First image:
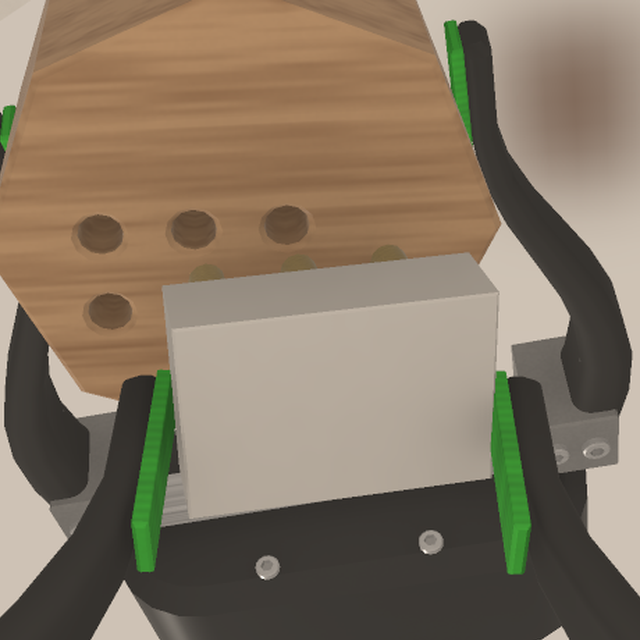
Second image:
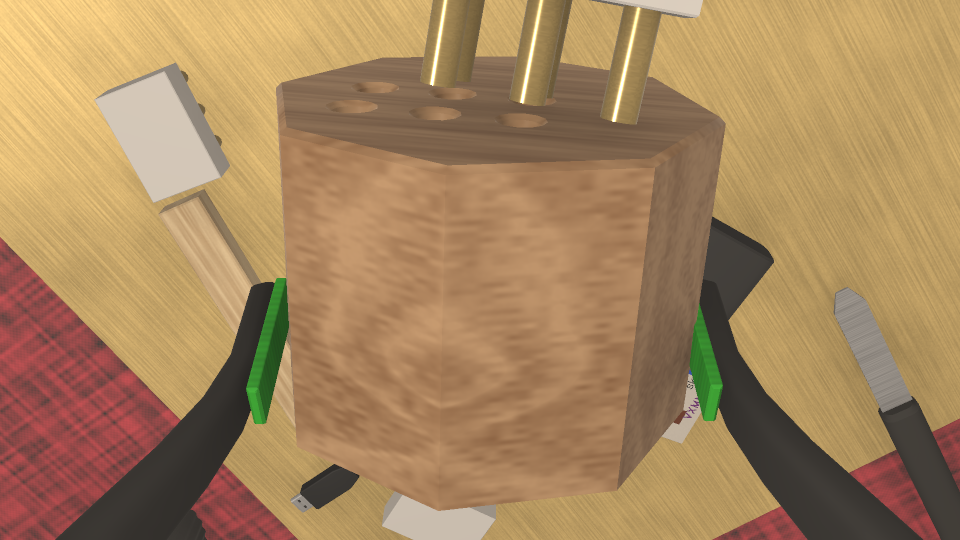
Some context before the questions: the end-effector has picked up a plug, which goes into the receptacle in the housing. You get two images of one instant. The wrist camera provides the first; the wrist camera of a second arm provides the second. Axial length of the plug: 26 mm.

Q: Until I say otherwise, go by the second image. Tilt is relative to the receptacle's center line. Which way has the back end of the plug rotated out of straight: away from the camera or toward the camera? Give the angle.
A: Away from the camera, 8°
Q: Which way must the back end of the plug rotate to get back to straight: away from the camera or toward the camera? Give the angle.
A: Toward the camera, 8°
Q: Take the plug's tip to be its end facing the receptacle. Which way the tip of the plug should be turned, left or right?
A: It should be turned to the right.
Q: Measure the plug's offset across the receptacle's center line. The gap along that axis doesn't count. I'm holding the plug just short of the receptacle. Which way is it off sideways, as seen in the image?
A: Right.
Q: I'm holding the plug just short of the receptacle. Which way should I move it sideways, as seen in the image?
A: Left.
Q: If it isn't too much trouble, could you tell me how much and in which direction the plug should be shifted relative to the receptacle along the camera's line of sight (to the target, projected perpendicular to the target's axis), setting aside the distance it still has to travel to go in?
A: 7.3 mm away from the camera
